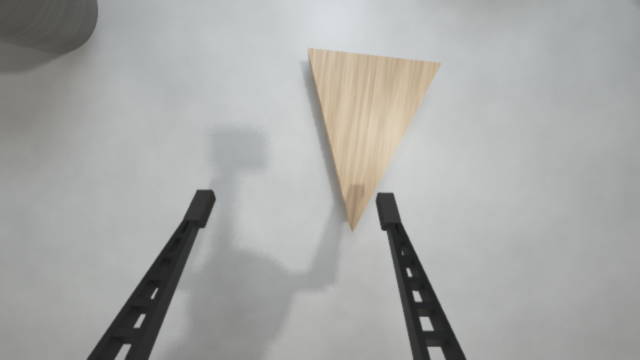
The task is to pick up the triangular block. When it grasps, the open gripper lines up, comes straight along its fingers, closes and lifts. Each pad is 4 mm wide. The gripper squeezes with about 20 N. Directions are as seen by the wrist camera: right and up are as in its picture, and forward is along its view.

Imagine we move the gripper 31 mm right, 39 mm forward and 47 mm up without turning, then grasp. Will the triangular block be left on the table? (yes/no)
no

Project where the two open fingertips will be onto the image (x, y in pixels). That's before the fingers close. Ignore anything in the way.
(288, 115) and (412, 118)

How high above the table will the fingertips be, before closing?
14 mm

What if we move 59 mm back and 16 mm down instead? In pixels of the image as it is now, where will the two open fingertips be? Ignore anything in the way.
(127, 265) and (422, 269)

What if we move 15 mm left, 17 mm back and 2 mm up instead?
(163, 192) and (350, 194)

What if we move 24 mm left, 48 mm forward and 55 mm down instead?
(206, 273) and (324, 275)

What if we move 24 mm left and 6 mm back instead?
(157, 195) and (326, 197)

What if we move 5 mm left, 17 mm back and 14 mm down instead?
(187, 231) and (373, 233)

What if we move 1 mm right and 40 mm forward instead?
(241, 190) and (364, 192)
